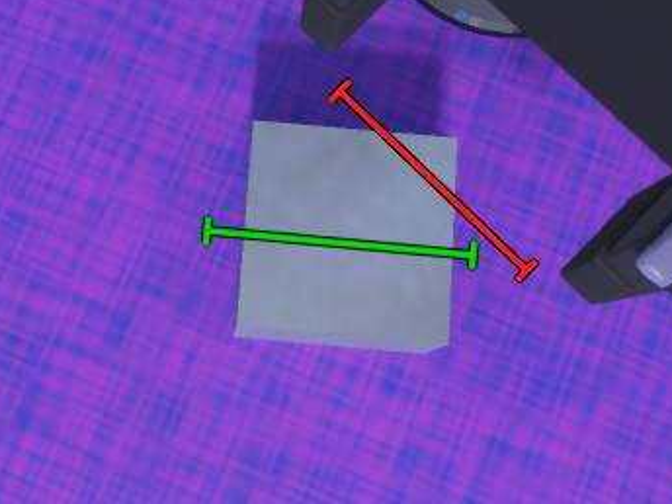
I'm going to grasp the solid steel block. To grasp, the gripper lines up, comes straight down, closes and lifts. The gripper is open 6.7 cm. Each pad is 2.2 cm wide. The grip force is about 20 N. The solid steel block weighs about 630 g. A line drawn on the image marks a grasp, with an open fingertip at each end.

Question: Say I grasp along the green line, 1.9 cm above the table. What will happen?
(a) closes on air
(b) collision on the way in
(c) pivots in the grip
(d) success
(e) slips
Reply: d
